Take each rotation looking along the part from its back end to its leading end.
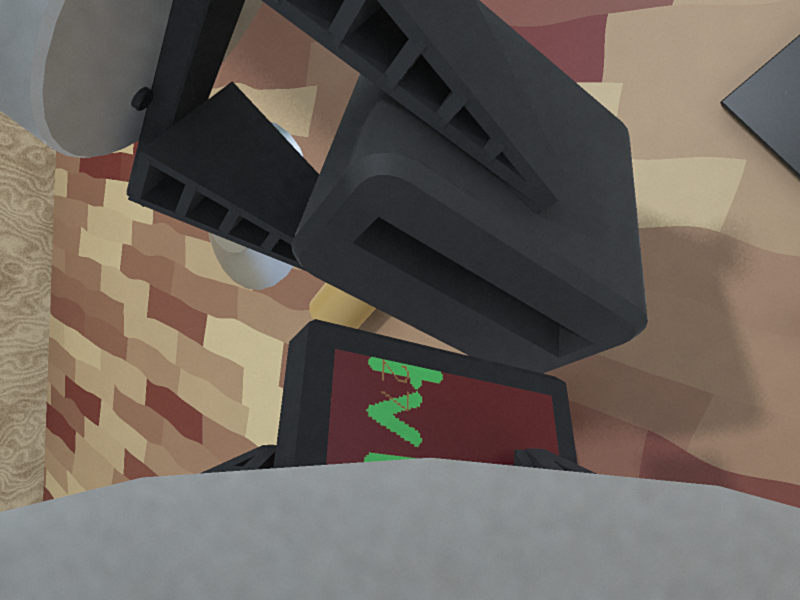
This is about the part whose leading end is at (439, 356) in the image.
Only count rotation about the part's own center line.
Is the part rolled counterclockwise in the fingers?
no
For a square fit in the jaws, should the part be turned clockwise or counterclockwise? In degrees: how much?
counterclockwise, 30 degrees
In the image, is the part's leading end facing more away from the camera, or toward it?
away
